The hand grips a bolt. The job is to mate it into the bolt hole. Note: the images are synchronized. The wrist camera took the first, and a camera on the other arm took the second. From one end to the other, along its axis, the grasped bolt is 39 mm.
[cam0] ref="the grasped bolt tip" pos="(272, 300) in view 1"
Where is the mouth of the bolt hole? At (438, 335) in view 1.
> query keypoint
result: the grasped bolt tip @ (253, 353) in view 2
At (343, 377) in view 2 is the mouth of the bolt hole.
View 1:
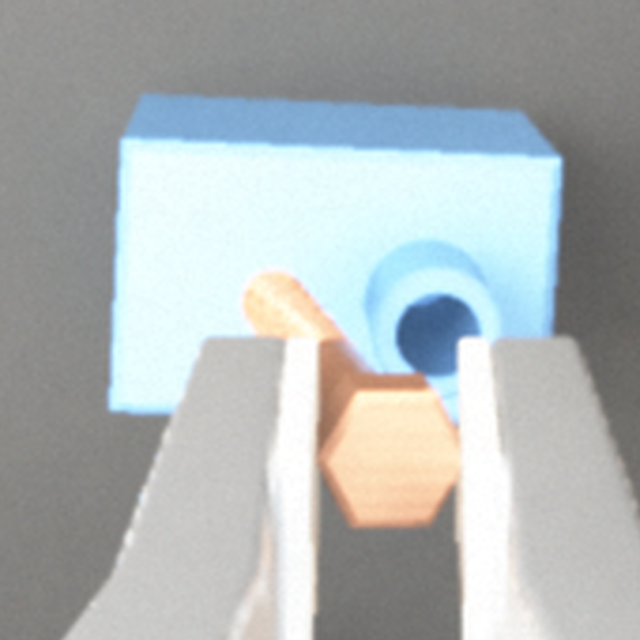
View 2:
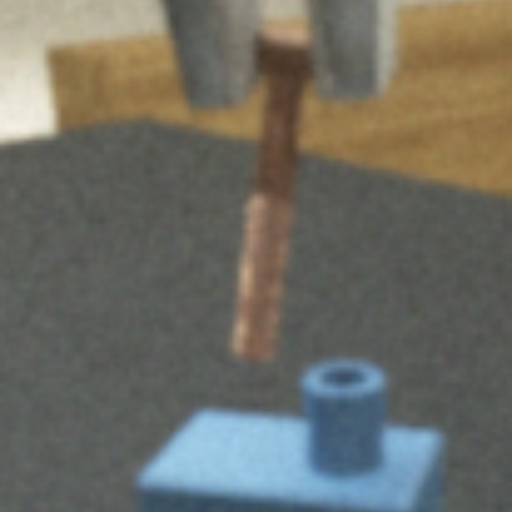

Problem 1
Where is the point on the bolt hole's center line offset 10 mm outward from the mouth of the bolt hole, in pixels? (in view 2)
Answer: (341, 299)

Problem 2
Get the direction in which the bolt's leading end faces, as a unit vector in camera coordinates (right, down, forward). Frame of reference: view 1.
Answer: [-0.21, -0.09, 0.97]

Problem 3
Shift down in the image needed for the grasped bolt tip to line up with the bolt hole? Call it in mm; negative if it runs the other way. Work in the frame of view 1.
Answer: 3.0

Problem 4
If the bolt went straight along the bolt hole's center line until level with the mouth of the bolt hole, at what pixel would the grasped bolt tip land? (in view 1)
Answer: (272, 296)

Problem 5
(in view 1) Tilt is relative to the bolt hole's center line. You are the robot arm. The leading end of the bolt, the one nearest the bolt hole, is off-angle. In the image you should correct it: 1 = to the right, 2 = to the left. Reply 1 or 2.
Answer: 1

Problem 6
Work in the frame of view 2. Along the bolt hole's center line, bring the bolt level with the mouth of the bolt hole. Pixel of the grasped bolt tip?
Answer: (254, 363)

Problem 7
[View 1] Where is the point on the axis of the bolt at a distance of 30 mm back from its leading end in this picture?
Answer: (361, 416)

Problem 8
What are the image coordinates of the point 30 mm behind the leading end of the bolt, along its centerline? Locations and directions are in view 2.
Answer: (282, 114)

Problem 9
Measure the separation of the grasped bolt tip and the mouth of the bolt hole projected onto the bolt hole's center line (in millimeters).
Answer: 1.4 mm

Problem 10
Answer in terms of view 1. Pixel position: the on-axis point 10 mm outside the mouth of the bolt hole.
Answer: (449, 369)
